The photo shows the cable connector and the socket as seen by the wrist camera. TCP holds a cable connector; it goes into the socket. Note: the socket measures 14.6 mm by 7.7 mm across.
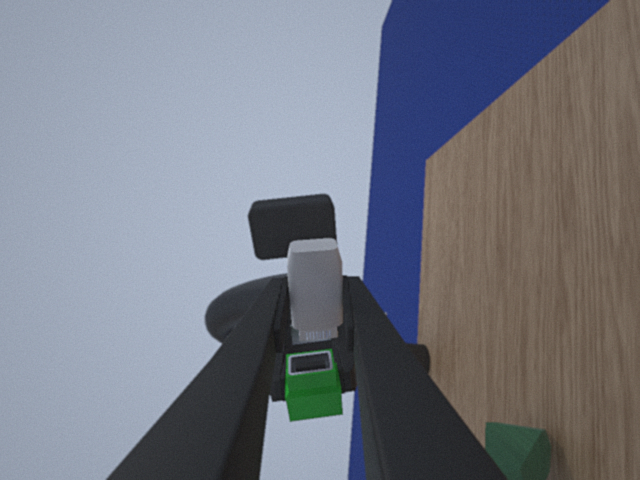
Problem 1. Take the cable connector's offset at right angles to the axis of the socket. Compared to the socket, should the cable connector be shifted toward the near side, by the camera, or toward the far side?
Toward the near side, 5.9 mm.
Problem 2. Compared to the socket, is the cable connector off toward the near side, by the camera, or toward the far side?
Toward the far side, 5.9 mm.
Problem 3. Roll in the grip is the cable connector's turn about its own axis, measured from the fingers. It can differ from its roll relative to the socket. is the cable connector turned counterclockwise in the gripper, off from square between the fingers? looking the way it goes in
yes
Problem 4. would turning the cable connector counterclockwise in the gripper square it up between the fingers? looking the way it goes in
no
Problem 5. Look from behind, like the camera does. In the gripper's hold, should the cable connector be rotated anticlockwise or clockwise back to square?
It should be rotated clockwise by 6 degrees.
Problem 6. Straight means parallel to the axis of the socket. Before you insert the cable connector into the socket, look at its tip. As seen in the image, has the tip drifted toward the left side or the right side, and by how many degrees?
The left side, 3 degrees
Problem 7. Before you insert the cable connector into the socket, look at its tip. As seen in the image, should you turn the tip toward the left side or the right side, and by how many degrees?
The right side, 3 degrees
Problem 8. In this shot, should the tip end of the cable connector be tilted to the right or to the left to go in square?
It should be tilted to the right.
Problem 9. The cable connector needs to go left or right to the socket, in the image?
Left
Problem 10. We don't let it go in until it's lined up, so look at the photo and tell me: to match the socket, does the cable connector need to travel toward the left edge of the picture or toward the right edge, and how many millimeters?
Toward the left edge, 4.2 mm
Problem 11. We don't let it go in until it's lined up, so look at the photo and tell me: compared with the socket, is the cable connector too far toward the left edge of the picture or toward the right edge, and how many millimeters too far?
Toward the right edge, 4.2 mm
